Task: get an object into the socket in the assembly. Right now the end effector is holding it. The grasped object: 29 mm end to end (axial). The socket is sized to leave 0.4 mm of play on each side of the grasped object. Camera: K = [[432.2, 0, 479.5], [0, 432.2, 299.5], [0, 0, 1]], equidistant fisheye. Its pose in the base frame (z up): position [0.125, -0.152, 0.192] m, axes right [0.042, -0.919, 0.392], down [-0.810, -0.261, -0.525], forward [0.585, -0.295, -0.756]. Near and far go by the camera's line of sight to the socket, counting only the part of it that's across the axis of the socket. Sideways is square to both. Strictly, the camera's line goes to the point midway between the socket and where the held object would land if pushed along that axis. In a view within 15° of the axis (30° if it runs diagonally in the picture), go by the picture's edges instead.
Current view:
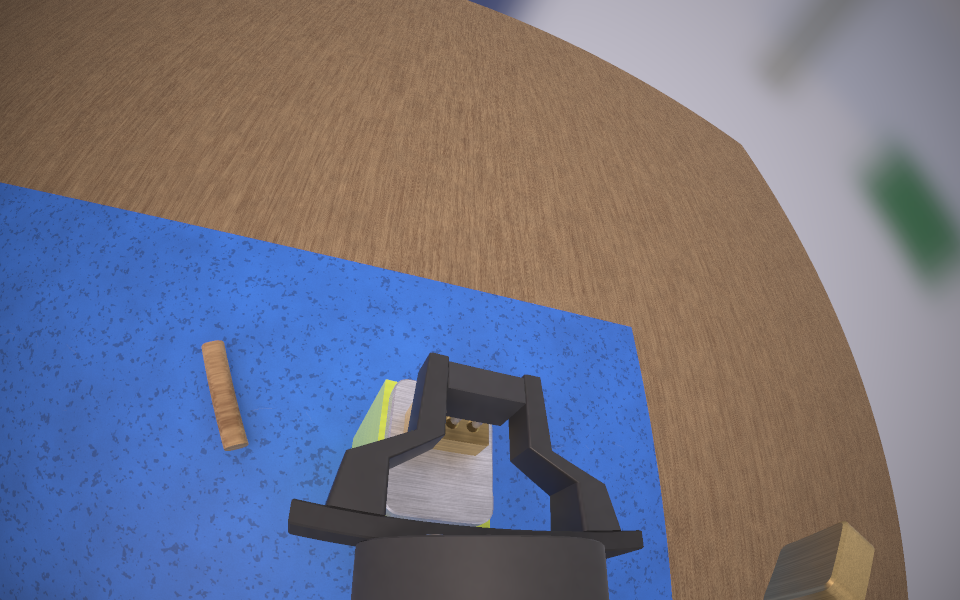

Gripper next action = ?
It's lined up and straight, so push it straight in.

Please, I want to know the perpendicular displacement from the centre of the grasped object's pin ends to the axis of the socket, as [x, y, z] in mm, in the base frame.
[0.0, 0.2, 0.0]

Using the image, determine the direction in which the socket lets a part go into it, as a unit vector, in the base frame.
[-0.11, 0.00, -0.99]

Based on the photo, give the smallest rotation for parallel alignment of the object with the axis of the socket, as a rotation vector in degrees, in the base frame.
[0, 0, 0]

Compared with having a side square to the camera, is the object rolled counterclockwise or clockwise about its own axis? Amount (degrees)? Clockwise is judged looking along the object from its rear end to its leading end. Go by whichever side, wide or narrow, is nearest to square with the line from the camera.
counterclockwise, 35 deg

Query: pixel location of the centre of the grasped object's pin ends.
(454, 420)

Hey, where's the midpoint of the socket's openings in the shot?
(451, 422)

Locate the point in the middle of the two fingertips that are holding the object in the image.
(480, 375)

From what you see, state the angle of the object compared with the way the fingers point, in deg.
90 deg

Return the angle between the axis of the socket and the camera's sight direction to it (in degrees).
31 deg

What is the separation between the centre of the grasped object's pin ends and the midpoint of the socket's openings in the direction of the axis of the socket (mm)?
2.4 mm

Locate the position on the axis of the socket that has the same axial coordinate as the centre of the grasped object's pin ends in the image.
(454, 420)

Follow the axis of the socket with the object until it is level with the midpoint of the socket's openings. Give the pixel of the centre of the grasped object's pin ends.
(452, 422)
